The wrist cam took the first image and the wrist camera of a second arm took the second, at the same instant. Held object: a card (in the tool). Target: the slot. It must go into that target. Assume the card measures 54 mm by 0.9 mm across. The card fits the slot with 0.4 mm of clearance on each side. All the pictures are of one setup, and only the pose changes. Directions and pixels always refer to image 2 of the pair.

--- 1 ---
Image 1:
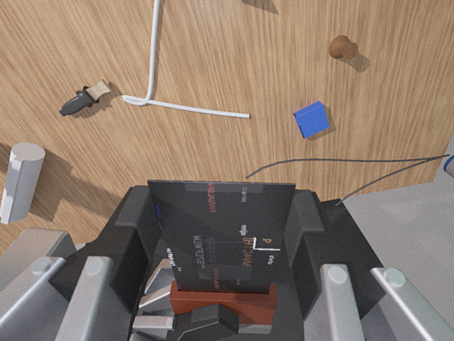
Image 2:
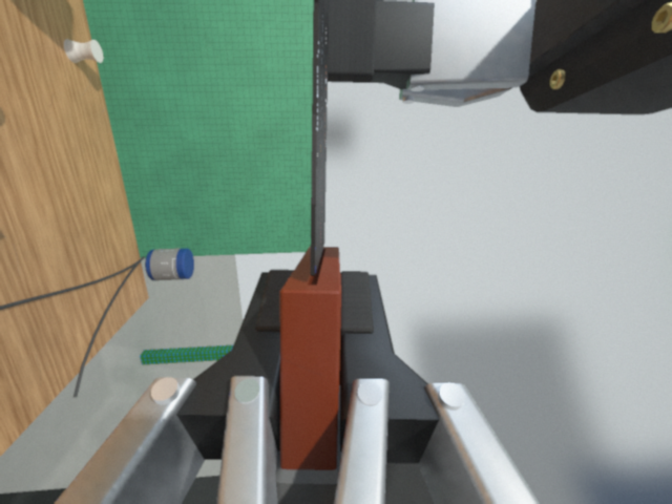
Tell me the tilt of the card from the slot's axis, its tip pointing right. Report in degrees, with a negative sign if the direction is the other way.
0
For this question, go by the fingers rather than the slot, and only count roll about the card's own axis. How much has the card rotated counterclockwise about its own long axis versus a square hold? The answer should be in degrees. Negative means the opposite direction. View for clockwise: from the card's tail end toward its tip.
0
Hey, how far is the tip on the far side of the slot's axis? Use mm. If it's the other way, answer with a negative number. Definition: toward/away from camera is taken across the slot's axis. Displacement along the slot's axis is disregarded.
0
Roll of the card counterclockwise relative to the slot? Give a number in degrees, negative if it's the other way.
0
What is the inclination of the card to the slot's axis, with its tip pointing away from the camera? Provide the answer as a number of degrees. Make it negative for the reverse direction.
0

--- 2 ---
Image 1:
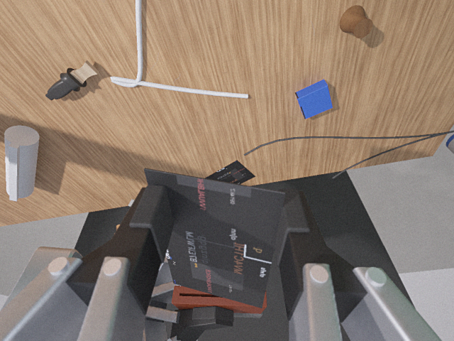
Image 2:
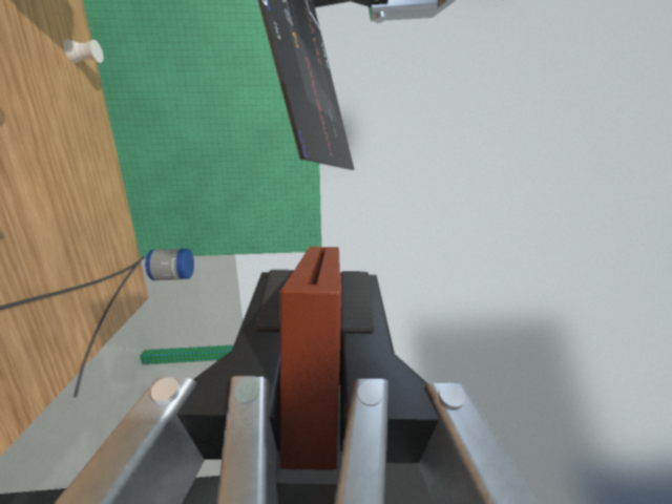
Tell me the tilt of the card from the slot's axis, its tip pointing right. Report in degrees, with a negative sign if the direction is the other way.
16
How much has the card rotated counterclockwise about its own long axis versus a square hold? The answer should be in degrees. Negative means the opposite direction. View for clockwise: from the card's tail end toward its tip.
-13
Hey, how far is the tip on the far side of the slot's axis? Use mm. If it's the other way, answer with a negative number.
-1
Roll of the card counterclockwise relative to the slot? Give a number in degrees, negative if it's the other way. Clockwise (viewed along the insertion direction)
-13
